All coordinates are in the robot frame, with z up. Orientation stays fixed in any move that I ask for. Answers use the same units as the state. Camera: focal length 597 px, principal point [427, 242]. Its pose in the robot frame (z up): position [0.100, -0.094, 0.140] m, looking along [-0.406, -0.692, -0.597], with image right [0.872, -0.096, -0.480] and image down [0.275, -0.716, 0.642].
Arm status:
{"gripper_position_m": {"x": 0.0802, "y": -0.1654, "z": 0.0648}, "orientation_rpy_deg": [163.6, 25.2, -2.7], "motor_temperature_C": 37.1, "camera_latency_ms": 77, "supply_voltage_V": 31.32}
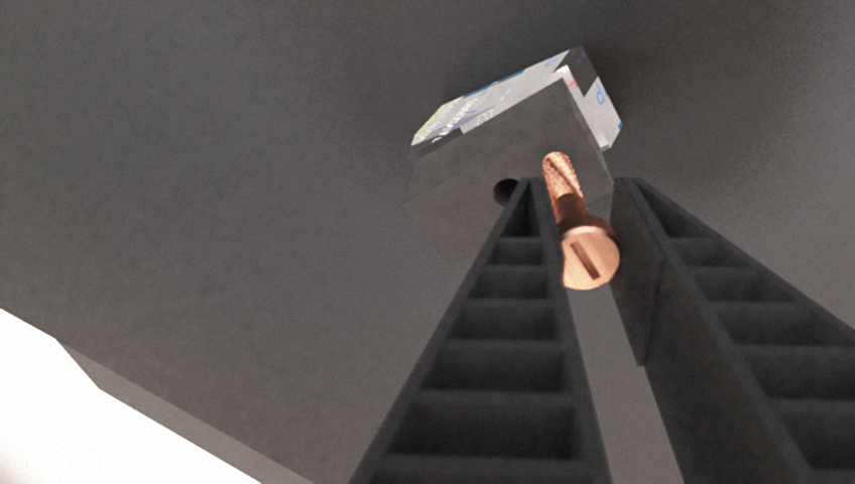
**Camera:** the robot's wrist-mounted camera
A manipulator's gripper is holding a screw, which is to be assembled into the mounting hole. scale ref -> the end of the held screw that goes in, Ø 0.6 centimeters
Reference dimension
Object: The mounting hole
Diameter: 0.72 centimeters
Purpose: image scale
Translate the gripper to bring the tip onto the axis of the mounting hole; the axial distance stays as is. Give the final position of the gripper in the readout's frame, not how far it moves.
{"x": 0.0717, "y": -0.1720, "z": 0.0703}
